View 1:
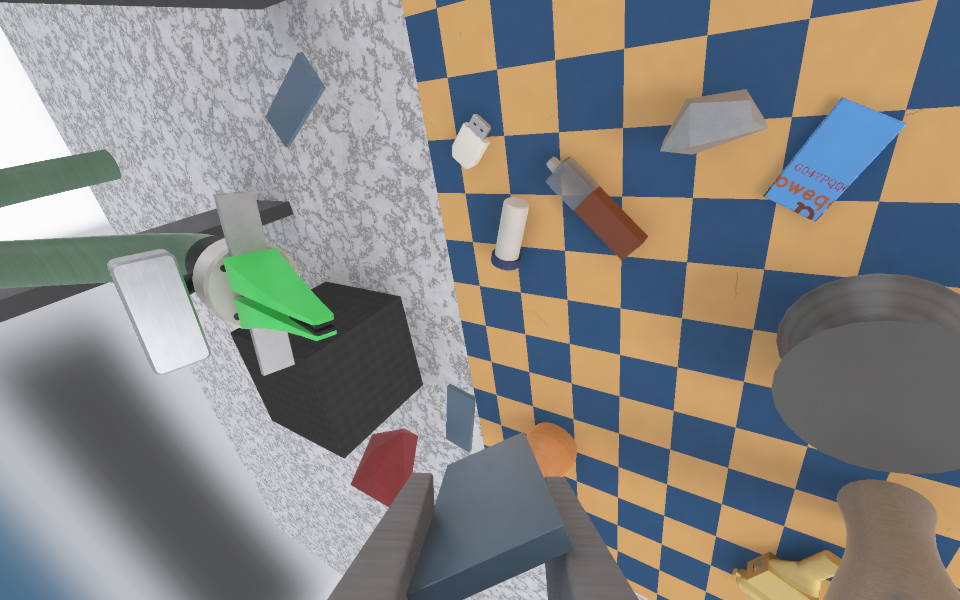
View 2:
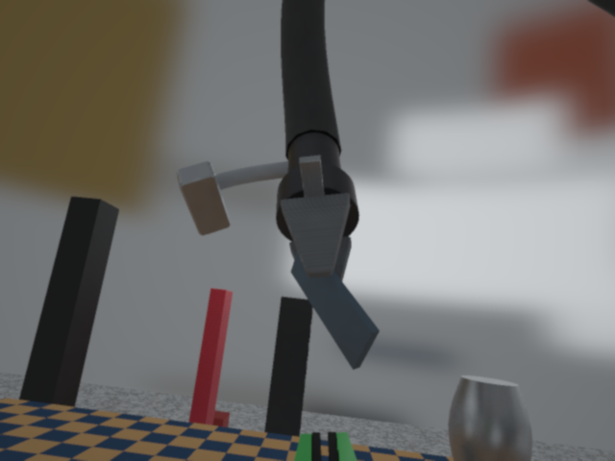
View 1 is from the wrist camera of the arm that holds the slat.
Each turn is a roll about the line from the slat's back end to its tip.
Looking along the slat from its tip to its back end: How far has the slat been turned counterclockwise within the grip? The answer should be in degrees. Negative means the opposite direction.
-24.4
